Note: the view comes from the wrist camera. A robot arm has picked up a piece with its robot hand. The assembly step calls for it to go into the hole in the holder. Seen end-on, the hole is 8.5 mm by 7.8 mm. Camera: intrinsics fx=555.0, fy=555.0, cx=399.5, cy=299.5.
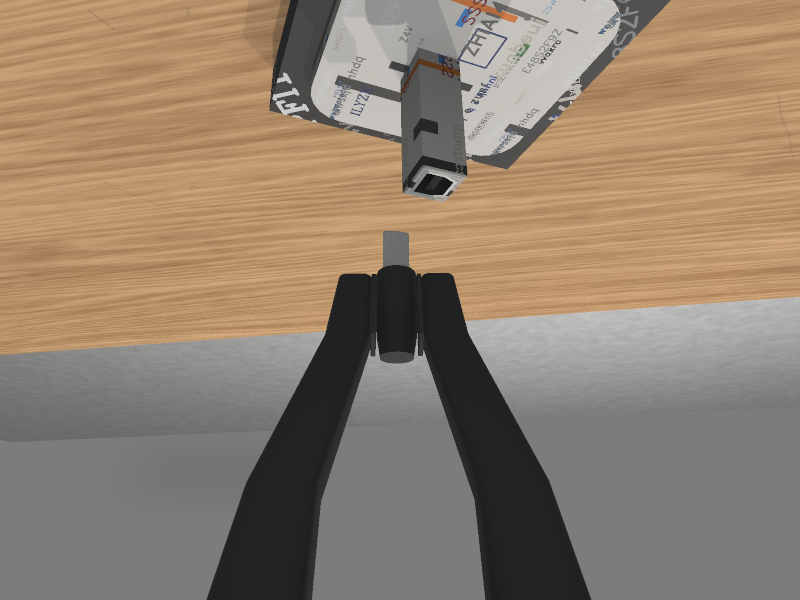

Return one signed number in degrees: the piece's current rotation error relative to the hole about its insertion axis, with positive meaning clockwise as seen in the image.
-22

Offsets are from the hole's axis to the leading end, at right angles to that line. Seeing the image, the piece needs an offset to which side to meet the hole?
The right

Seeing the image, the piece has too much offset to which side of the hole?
The left

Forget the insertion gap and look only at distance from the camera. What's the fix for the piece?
Move it toward the camera.
